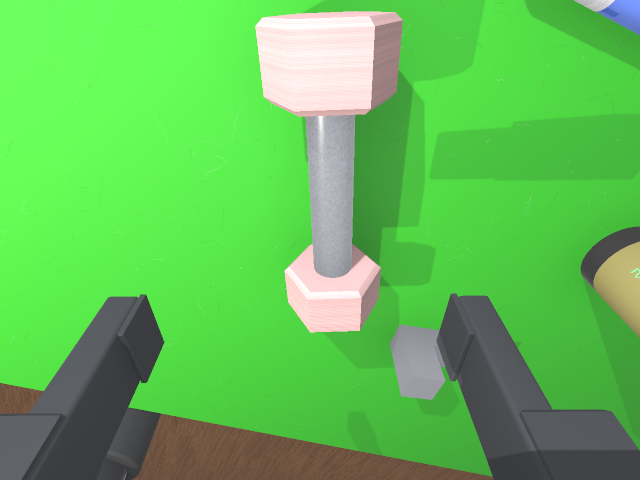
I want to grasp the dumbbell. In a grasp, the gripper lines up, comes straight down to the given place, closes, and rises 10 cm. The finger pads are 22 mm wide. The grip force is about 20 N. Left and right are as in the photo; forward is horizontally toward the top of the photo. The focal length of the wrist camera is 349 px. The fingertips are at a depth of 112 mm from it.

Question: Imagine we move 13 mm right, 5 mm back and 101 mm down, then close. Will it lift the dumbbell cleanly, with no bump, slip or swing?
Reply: Yes.

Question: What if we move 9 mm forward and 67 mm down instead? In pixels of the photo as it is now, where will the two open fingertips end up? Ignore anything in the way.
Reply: (205, 196) and (403, 196)

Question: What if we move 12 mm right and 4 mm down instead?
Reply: (196, 309) and (474, 308)

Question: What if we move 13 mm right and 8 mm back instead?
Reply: (201, 335) and (475, 334)

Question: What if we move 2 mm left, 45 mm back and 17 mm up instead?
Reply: (167, 442) and (425, 440)
